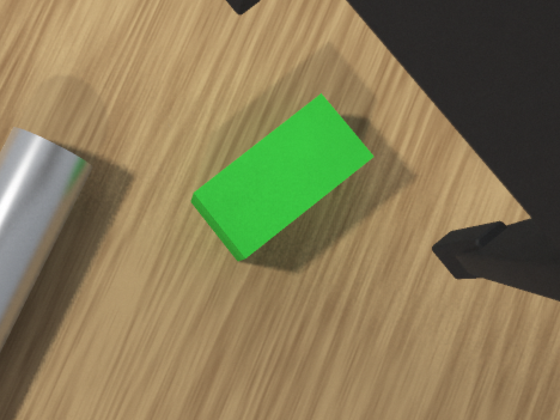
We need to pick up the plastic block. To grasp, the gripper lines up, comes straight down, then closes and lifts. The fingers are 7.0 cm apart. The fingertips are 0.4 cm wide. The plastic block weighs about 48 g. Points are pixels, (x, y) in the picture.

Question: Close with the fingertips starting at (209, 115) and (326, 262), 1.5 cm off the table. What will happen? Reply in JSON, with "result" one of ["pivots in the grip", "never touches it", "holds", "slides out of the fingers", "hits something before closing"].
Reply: {"result": "holds"}
